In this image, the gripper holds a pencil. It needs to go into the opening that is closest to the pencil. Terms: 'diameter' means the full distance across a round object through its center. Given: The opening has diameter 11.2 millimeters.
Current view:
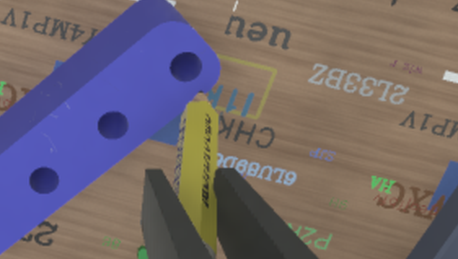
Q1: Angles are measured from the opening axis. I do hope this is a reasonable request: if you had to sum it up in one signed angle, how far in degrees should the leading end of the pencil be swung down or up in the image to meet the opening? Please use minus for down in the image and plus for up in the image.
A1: -4°

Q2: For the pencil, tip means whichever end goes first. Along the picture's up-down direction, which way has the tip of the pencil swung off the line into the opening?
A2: Upward

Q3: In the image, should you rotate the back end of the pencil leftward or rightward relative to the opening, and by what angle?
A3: Rightward, 16°

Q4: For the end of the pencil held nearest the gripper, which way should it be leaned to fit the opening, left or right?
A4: right

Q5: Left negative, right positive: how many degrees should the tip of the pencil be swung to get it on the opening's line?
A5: -16°
